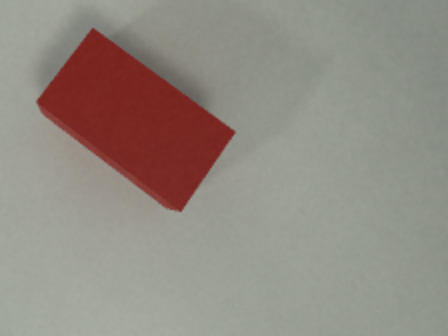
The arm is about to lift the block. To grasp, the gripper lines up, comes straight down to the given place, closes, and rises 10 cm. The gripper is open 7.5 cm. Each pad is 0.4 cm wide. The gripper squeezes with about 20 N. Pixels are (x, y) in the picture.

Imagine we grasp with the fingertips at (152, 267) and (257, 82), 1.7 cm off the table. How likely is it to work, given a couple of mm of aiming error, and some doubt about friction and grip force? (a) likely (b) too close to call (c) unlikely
c
